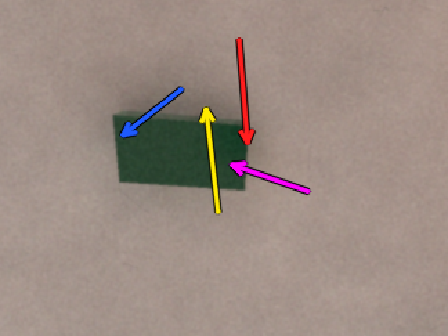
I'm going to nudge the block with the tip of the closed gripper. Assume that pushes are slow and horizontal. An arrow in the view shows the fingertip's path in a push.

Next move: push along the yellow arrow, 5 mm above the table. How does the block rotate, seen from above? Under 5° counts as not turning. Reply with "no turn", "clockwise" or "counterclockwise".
counterclockwise
